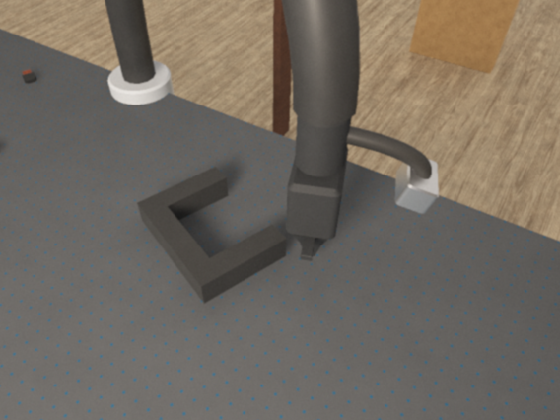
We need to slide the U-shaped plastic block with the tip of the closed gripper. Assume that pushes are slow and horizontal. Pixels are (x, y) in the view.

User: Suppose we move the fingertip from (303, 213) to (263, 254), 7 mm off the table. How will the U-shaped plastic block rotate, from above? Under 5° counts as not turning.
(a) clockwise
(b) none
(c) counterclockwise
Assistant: a
